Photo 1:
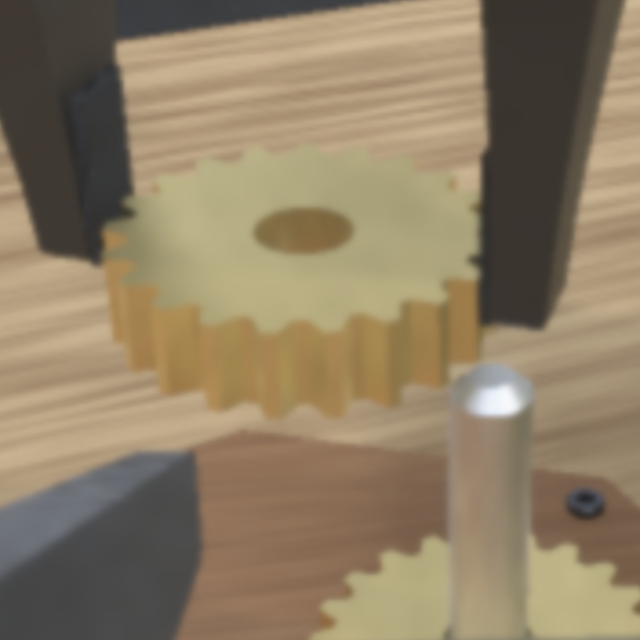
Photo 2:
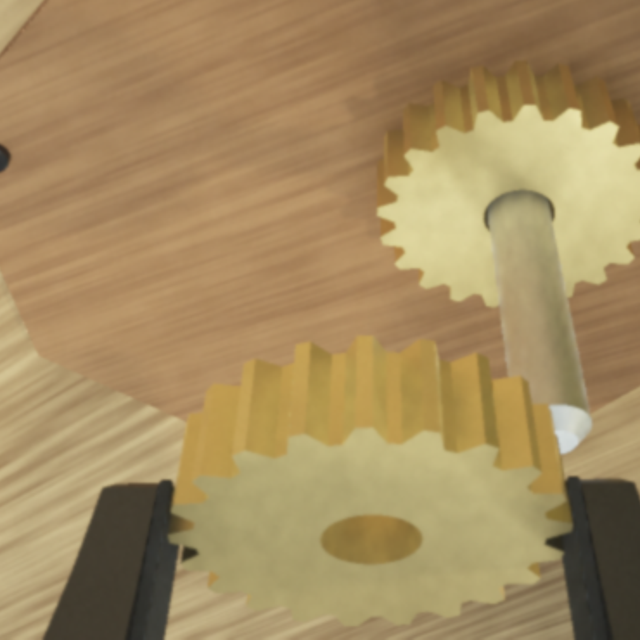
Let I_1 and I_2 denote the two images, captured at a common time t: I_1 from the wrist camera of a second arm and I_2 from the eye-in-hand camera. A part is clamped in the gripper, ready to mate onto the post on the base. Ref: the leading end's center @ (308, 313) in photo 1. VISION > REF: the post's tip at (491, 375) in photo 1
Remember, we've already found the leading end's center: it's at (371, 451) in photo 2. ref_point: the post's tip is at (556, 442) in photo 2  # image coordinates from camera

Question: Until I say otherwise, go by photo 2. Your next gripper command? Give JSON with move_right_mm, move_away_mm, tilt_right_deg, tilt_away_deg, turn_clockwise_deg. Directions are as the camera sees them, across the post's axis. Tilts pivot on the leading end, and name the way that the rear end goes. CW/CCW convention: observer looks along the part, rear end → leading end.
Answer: {"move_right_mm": 21.0, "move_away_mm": 5.1, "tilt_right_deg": 0, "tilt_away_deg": 0, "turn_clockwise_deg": 0}

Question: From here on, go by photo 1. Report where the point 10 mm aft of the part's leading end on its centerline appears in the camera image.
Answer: (304, 231)

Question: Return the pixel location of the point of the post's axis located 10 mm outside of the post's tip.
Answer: (492, 294)

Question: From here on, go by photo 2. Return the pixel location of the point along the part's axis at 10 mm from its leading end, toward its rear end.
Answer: (371, 538)

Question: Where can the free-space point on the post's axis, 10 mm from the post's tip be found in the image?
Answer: (569, 525)

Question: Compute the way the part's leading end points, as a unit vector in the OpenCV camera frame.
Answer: [-0.02, -0.64, 0.77]

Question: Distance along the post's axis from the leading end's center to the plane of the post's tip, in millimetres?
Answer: 3 mm

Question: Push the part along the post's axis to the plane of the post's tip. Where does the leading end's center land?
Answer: (371, 431)

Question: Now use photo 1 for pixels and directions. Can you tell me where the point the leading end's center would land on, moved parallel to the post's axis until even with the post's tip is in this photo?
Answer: (309, 332)
